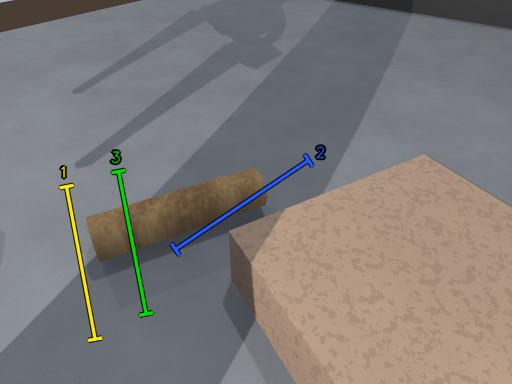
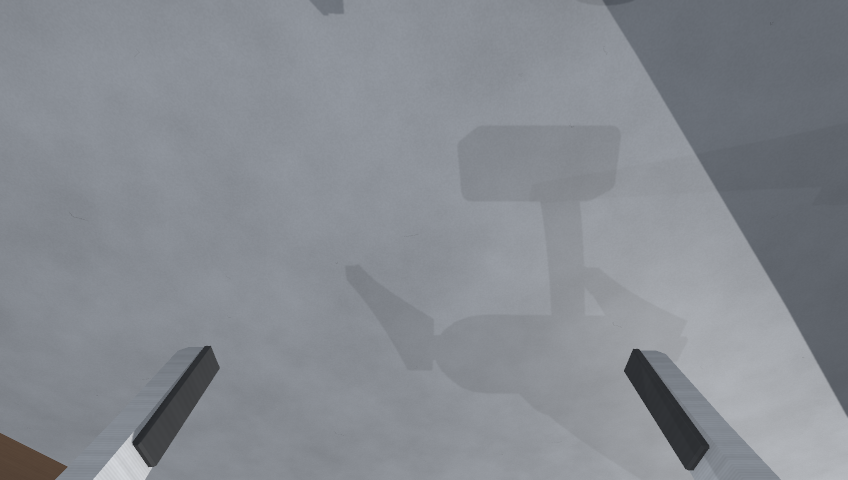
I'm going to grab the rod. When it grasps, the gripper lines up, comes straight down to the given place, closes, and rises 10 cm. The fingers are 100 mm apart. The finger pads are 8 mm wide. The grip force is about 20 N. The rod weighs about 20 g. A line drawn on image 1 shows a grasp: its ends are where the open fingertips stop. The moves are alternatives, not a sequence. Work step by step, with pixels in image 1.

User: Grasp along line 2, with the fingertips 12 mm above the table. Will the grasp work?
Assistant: Open fingertips: (175, 249) and (308, 160)
Way in: clear.
The fingers overlap it by 10 mm from their tips.
They meet a corner or a slope.
That's too steep for friction to hold.
Answer: No

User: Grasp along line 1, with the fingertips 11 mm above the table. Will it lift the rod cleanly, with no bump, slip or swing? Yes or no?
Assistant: Open fingertips: (66, 186) and (95, 339)
Way in: clear.
Between the pads: nothing. They close 3 mm to the side of it.
Answer: No
